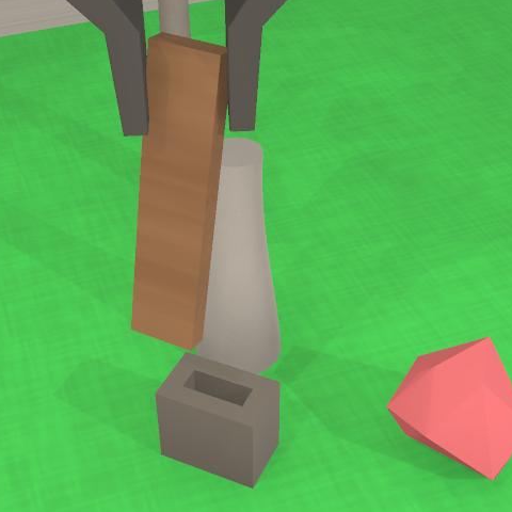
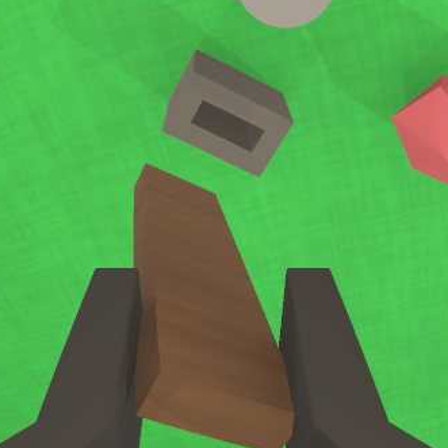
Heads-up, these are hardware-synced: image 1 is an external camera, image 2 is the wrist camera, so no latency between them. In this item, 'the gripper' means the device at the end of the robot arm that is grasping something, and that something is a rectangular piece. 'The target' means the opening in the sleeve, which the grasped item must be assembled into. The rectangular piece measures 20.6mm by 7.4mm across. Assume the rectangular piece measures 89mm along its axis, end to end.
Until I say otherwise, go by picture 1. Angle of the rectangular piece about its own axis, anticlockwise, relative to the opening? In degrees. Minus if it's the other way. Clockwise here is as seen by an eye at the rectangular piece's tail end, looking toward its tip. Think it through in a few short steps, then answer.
Across its tip, its midline runs from [137, 323] to [196, 345]
Matched to the opening, that would run from [136, 323] to [196, 345]
So it's rolled about 0°
Answer: 0
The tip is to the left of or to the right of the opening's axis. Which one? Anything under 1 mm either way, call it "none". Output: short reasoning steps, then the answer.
Tip at [166, 334], opening at [217, 387]
Gap along the axis ≈ 30.4 mm
Pushed straight in, it lands at [172, 404]
Its miss has a component of 46.1 px to the left
Scale that way ≈ 3.08 px/mm
Offset = 46.1 / 3.08 = 15.0 mm
Answer: left
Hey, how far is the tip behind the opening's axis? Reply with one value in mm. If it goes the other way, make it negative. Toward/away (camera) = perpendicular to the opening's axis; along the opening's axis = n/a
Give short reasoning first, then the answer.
Picture 1: tip at [166, 334], opening at [217, 387]
Picture 2: tip at [174, 190], opening at [227, 126]
Let g be the gap along the axis, d the offset away from picture 1's camera, and s the offset to the right in picture 1
s ≈ -15.0 mm
In picture 1 it looks 16.6 mm out along the axis: 0.7 g + 0.71 d + 0.02 s = 16.6
In picture 2 it looks 15.9 mm out along the axis: 0.36 g - 0.93 d + 0.04 s = 15.9
Solving: g = 30.3 mm, d = -6.0 mm
Answer: -6.0
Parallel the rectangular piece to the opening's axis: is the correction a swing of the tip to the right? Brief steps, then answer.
Tip at [166, 334]
50 mm back along its center line: [179, 183]
If it were straight, that would be at [154, 196]
The difference has a component of 24.7 px to the right
At about 3.69 px/mm, that's 24.7 / 3.69 = 6.7 mm
Its tail end leans asin(6.7 / 50) = 8° that way, so its tip points to the left
Answer: yes
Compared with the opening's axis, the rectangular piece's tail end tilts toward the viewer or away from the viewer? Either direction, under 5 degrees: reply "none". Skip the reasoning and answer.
away
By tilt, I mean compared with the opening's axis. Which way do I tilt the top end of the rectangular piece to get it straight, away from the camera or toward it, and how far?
Toward the camera, 9 degrees
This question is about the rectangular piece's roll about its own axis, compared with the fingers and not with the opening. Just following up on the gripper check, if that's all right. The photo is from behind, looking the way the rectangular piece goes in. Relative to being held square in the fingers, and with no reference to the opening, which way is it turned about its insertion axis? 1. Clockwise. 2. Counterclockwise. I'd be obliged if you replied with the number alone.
1
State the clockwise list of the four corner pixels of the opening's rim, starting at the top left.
[194, 369], [253, 389], [242, 406], [182, 386]
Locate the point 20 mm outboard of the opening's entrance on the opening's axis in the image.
[215, 342]
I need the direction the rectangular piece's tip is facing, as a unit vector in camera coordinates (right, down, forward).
[-0.08, 0.85, 0.52]
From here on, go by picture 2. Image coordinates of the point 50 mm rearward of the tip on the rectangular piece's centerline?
[193, 276]
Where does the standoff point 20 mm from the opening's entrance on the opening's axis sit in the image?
[229, 152]
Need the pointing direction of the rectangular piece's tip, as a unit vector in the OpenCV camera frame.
[-0.13, -0.42, 0.90]
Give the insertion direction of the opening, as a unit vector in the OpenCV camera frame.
[0.00, -0.56, 0.83]
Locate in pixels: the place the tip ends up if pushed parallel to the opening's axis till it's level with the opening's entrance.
[180, 146]
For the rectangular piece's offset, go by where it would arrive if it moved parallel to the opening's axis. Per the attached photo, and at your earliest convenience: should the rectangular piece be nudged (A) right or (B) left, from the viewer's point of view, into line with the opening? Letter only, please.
A
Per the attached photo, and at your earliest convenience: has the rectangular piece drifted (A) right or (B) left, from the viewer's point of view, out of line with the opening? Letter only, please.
B
